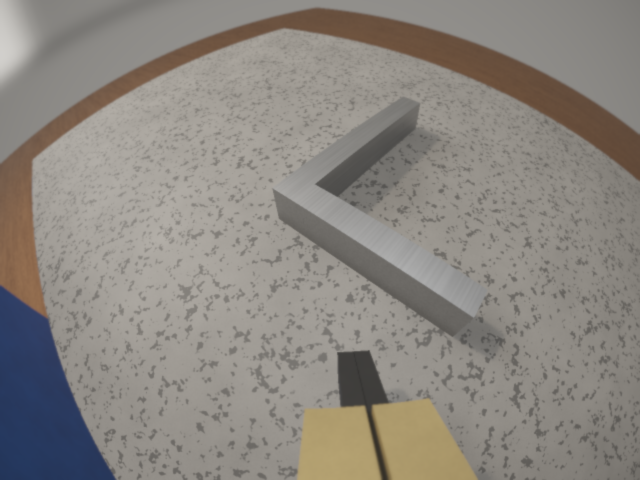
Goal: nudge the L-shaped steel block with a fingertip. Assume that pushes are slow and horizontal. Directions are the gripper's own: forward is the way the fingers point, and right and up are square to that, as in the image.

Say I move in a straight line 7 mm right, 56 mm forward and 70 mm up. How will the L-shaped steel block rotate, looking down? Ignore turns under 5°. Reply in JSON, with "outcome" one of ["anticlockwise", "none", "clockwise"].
{"outcome": "none"}

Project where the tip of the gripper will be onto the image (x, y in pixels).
(353, 209)

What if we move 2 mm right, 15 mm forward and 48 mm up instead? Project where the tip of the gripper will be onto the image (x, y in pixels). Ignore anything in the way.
(351, 252)

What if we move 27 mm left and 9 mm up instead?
(291, 347)

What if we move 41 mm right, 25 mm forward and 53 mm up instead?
(425, 237)

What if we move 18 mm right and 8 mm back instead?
(396, 368)

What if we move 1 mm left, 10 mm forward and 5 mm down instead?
(348, 364)

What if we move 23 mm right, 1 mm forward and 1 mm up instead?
(403, 355)
